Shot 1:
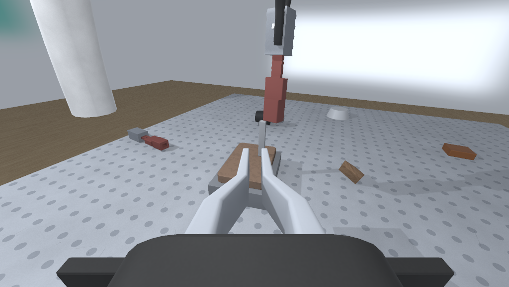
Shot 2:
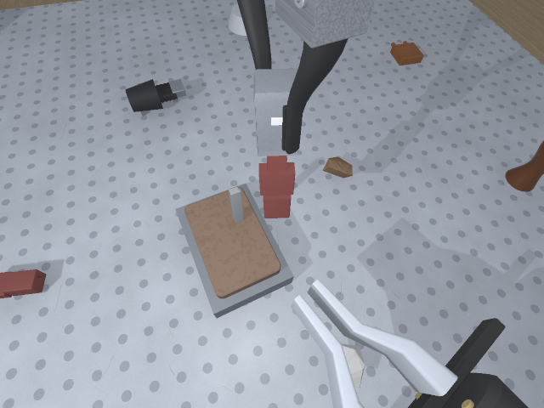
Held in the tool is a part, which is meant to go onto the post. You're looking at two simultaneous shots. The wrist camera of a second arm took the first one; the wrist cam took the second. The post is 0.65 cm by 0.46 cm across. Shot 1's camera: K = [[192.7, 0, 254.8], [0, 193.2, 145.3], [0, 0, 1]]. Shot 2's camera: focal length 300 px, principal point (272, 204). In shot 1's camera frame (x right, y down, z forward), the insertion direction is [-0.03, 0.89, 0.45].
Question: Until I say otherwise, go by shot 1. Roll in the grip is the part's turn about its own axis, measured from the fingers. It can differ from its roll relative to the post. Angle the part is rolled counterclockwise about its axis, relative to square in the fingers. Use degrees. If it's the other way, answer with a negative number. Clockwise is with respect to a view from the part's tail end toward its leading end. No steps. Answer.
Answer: -23
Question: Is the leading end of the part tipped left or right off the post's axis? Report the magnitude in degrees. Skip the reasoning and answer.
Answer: 0°
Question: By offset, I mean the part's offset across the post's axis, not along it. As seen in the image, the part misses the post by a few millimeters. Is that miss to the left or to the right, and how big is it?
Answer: To the right, 9.5 mm
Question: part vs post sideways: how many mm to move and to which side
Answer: 9.5 mm, left
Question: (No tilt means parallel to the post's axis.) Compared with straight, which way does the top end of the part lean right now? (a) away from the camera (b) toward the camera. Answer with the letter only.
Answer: a
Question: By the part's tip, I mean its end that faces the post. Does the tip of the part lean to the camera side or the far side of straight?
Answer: It leans to the camera side, by 5°.
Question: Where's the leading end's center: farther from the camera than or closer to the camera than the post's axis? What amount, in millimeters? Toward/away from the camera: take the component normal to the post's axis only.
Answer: 30.4 mm closer
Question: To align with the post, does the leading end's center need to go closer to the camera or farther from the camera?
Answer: Farther
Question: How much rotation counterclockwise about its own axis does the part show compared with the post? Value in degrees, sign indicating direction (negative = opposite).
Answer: -23
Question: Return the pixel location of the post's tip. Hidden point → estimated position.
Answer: (262, 120)
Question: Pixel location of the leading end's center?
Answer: (273, 120)
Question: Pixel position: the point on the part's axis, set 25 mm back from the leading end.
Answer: (275, 90)
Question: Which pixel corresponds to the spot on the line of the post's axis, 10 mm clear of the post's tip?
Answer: (263, 110)
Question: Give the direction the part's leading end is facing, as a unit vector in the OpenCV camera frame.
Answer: [-0.04, 0.93, 0.37]
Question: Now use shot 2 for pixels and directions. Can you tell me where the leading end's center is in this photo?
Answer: (276, 209)
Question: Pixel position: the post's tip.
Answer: (234, 189)
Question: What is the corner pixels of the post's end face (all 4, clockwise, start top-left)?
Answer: (228, 188), (237, 185), (240, 190), (231, 193)
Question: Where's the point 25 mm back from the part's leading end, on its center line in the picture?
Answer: (276, 181)
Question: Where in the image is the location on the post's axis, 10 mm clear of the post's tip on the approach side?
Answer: (233, 180)
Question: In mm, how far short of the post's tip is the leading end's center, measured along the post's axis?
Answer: 11.0 mm
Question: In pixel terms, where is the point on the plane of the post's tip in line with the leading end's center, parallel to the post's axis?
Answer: (275, 218)
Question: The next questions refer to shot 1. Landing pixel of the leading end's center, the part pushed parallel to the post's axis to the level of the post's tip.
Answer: (272, 132)
